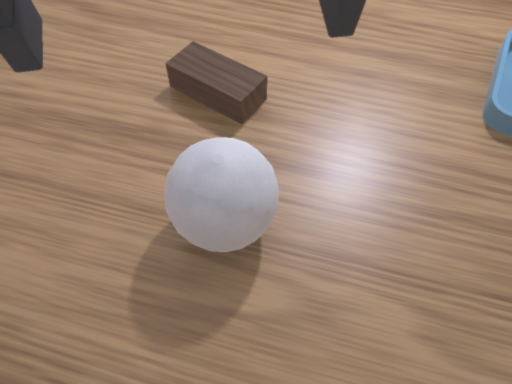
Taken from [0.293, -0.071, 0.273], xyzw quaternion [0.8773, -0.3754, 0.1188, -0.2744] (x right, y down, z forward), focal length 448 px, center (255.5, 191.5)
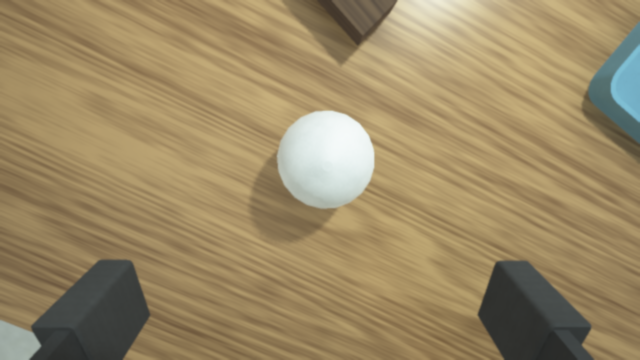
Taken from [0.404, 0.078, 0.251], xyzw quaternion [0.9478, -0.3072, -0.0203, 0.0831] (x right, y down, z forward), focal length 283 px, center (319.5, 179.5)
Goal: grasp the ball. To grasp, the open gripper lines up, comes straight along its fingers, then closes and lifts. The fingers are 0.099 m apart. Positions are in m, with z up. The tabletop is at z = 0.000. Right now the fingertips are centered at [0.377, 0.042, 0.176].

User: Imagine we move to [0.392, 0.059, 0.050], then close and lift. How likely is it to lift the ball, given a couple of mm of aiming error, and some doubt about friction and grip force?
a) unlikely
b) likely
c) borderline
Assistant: c

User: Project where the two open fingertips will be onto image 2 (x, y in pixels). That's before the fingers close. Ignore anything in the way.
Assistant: [249, 163] and [388, 163]
